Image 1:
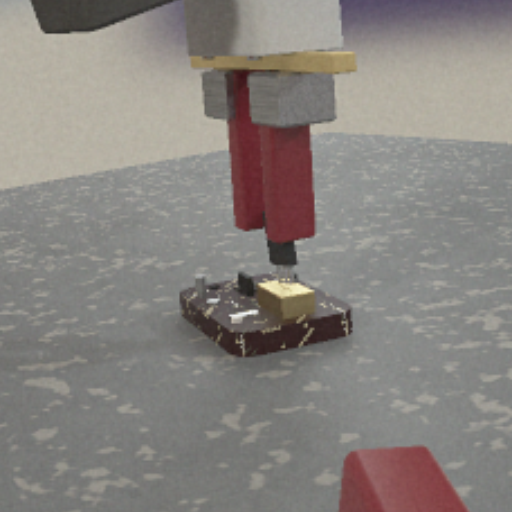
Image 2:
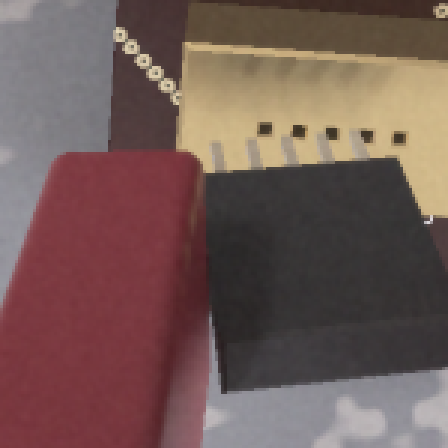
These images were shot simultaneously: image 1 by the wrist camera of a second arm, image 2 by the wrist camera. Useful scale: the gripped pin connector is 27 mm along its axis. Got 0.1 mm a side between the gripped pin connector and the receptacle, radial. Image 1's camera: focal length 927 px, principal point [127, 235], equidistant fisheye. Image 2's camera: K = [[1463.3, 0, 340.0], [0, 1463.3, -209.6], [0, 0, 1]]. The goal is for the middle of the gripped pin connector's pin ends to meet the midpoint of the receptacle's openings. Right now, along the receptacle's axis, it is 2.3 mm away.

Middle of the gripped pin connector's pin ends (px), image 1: [287, 283]
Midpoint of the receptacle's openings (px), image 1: [284, 287]
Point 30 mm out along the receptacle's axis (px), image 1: [278, 206]
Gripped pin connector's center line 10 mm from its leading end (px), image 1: [282, 256]
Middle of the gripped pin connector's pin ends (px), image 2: [285, 140]
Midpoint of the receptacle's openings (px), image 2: [332, 135]
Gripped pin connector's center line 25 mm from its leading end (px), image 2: [339, 338]
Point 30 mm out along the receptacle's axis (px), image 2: [355, 396]
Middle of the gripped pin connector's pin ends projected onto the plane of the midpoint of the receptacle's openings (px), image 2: [285, 125]
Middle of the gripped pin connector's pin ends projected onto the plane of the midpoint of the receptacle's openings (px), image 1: [287, 289]

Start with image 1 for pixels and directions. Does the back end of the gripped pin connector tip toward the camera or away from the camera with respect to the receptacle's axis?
Away

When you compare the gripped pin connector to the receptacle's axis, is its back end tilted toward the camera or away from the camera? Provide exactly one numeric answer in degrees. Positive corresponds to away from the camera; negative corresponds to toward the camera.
5

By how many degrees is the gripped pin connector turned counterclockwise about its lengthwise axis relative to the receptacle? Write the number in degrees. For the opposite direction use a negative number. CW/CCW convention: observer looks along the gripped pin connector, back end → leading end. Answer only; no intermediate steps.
6

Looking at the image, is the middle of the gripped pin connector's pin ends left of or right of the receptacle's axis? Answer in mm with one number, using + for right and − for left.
0.9

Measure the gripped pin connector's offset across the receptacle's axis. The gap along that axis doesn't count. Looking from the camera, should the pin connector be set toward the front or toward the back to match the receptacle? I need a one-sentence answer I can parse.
It should be set toward the back.
